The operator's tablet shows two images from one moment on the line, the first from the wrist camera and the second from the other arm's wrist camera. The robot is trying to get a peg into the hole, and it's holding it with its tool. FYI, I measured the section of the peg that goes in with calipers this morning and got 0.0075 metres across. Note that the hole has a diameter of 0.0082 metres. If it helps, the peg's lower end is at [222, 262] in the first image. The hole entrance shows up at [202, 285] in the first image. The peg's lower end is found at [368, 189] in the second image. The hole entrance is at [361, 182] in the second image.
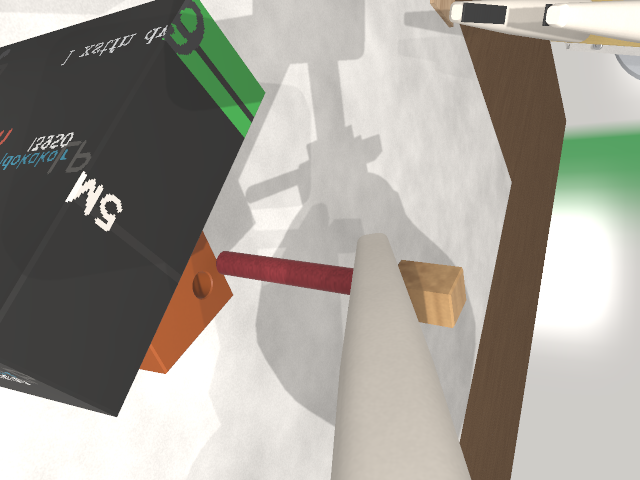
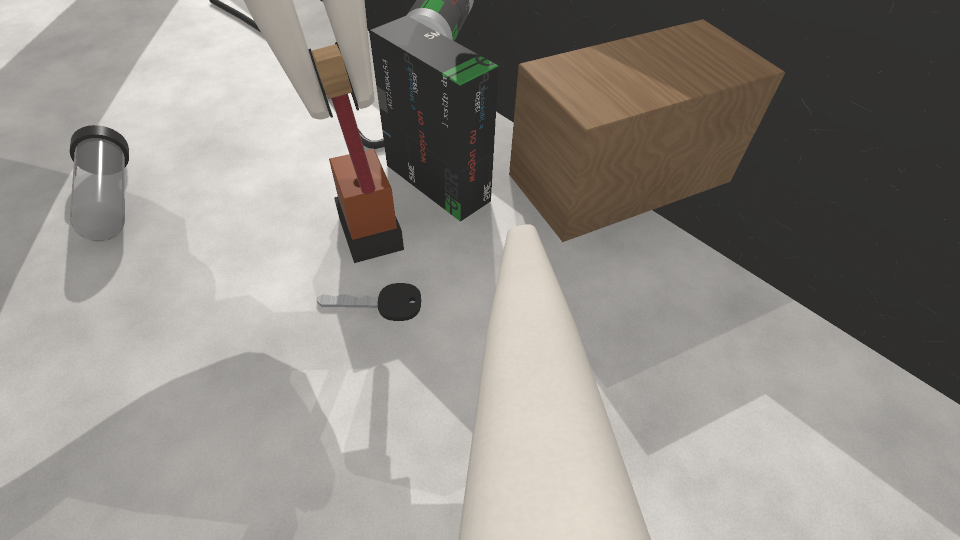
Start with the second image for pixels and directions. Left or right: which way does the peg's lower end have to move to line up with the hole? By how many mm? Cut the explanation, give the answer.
2.9 mm left
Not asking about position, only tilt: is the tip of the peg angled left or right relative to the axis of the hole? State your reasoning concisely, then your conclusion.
Tip at [368, 189]
50 mm back along its center line: [343, 107]
If it were straight, that would be at [353, 105]
The difference has a component of 10.9 px left
At about 2.26 px/mm, that's 10.9 / 2.26 = 4.8 mm
Its back end leans asin(4.8 / 50) = 6° that way, so its tip points right
Answer: Right
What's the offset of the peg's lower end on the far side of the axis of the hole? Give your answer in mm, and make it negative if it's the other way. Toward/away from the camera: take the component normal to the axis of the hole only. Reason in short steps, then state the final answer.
The second image: tip at [368, 189], hole at [361, 182]
The first image: tip at [222, 262], hole at [202, 285]
Let g be the gap along the axis, d the offset away from the second image's camera, and s the offset to the right in the second image
s ≈ 2.9 mm
In the second image it looks -4.5 mm out along the axis: 0.77 g + 0.64 d = -4.5
In the first image it looks 5.5 mm out along the axis: 0.73 g - 0.57 d - 0.38 s = 5.5
Solving: g = 1.8 mm, d = -9.2 mm
Answer: -9.2
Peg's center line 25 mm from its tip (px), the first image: [288, 272]
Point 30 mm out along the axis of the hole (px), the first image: [281, 290]
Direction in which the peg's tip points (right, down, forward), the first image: [-0.86, -0.10, 0.50]
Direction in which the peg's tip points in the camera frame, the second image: [0.07, 0.62, 0.78]
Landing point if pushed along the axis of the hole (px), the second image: [369, 192]
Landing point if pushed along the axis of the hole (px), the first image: [218, 262]
